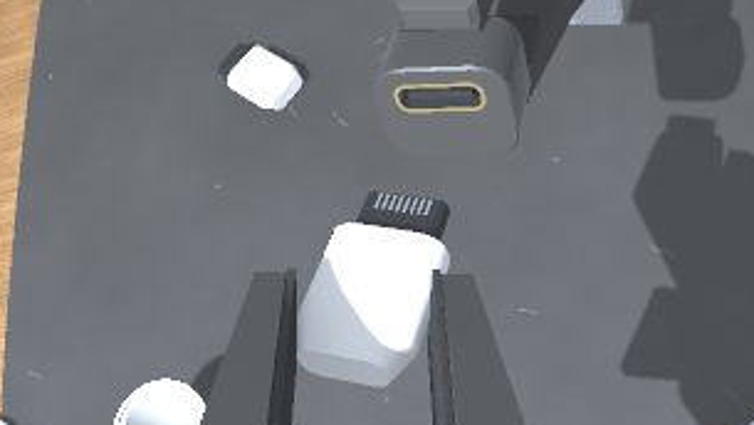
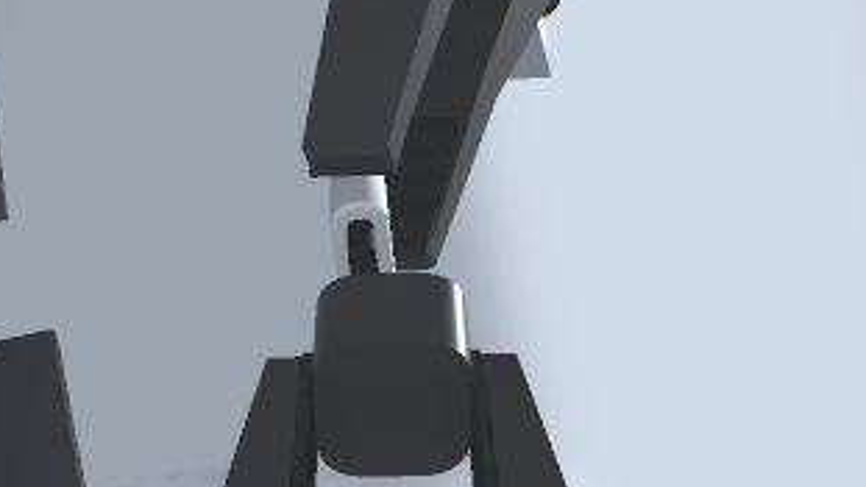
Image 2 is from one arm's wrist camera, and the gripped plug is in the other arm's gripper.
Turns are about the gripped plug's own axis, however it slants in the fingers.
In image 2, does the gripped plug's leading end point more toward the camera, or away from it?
Toward
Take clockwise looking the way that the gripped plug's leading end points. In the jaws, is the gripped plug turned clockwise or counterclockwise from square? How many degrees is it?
11° counterclockwise
